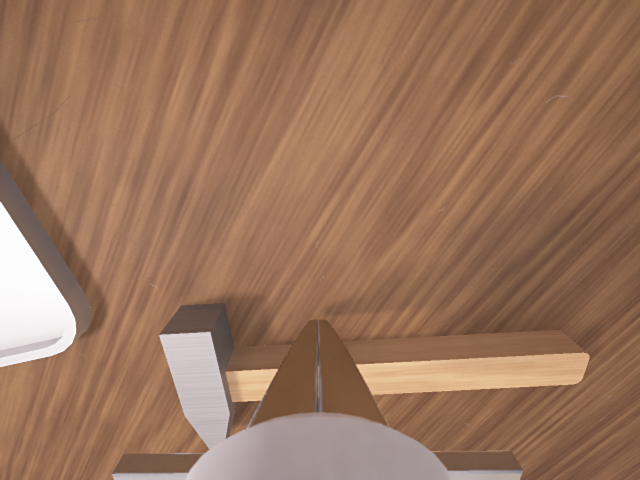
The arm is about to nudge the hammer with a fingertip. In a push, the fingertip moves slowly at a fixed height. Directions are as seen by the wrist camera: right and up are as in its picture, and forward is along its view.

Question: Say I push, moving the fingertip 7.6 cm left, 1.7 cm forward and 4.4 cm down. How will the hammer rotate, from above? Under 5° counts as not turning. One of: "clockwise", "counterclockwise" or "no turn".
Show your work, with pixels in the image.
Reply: The push goes from (318, 323) to (183, 393).
In the image, it goes mostly left.
The center of mass is at (232, 373). Projected to the push's height, it's at (234, 367).
The push's line passes through the center of mass.
Pushing left, through the center of mass, slides it with almost no turn.
Answer: no turn
